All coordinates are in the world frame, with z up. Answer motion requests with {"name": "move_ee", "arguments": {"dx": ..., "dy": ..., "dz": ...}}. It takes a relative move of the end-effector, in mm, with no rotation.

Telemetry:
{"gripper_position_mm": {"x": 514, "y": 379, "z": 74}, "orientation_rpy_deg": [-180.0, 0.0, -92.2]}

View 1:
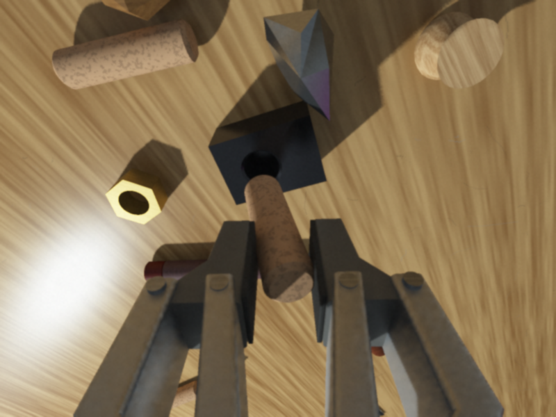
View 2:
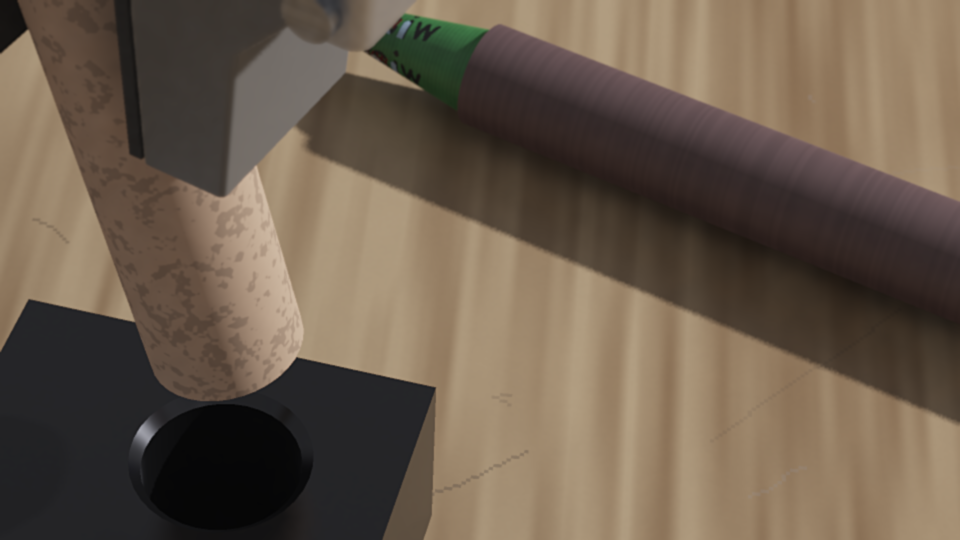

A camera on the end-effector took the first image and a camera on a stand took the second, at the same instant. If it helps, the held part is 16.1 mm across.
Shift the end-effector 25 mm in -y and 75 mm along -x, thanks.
{"name": "move_ee", "arguments": {"dx": -75, "dy": -25, "dz": 0}}
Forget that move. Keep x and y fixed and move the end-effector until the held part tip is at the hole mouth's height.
{"name": "move_ee", "arguments": {"dx": 0, "dy": 0, "dz": -13}}
